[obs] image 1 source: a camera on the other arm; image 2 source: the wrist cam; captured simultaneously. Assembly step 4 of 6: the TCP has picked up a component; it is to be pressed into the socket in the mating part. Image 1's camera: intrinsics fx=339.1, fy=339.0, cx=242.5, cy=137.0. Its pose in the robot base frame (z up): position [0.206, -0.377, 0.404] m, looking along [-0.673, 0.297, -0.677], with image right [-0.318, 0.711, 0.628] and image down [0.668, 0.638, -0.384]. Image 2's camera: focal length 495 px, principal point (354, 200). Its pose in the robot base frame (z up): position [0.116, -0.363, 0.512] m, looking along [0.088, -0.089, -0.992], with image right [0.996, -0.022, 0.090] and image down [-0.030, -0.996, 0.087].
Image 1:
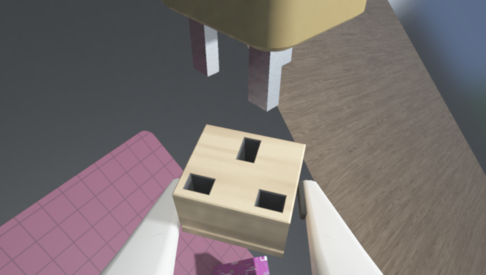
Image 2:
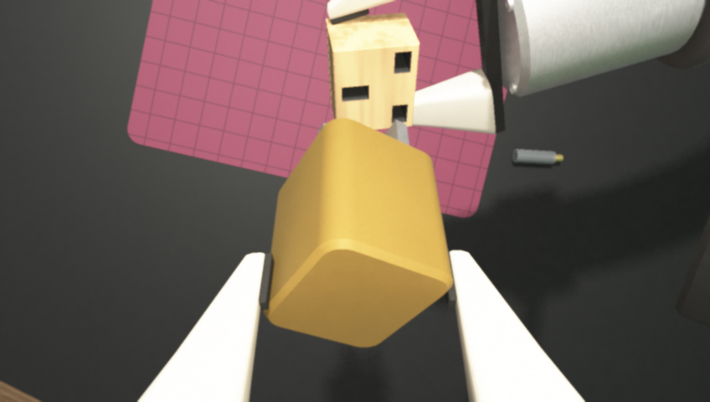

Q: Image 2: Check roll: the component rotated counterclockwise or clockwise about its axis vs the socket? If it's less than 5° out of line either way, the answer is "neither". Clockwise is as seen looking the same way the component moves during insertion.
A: clockwise
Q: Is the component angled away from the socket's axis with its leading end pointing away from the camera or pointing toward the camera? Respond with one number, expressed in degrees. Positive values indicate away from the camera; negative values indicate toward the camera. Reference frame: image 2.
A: 0
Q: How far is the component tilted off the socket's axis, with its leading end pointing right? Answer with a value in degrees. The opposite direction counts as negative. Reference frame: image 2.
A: 7
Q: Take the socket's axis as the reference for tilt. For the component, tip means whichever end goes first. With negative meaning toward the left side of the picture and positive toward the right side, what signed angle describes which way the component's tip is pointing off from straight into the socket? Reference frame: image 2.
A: +7°
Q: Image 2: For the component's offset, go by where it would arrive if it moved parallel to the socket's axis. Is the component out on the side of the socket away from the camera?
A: No
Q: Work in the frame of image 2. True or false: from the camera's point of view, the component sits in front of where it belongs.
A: True
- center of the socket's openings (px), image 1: (242, 167)
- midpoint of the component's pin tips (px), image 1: (258, 74)
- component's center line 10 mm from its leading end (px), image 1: (259, 39)
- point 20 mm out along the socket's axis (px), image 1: (242, 122)
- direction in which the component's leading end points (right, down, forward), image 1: [0.00, 0.76, 0.65]
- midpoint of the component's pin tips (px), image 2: (352, 139)
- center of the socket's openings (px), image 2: (375, 91)
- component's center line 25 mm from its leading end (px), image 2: (353, 195)
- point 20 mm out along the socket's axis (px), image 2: (385, 124)
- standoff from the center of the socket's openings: 27.5 mm
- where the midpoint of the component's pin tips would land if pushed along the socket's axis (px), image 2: (342, 92)
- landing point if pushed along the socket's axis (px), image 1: (255, 139)
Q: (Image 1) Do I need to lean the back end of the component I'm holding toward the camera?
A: Yes.
